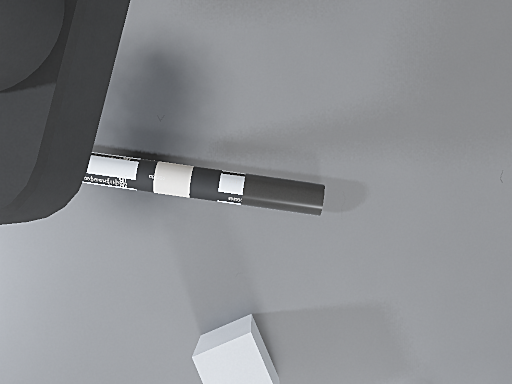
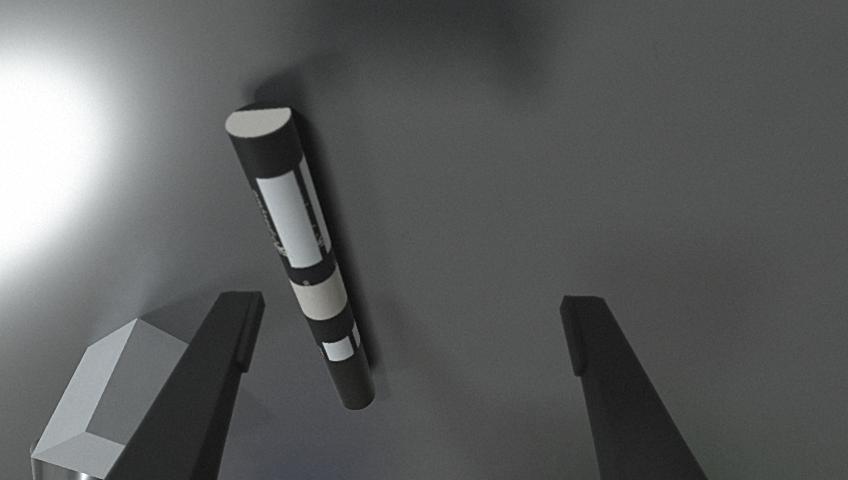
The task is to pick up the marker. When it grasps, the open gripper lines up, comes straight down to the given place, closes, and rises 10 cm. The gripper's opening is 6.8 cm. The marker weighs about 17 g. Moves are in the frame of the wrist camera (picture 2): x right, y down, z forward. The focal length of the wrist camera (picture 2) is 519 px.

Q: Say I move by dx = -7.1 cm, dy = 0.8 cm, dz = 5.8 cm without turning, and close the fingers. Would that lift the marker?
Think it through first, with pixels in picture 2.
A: Open fingertips: [105, 301] and [307, 304]
Their height above the table: 1.1 cm
Way in: a finger hits the marker at [318, 312].
Answer: No.

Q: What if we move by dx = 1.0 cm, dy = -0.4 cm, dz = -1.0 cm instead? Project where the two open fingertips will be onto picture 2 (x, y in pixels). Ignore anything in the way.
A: [299, 284] and [622, 288]

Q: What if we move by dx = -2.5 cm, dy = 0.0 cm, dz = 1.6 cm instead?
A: [184, 290] and [447, 294]

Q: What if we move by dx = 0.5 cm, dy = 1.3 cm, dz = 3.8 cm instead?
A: [320, 325] and [544, 328]

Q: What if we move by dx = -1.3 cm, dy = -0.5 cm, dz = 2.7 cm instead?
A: [247, 268] and [490, 271]

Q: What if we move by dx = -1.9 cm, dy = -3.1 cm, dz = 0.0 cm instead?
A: [180, 159] and [478, 164]
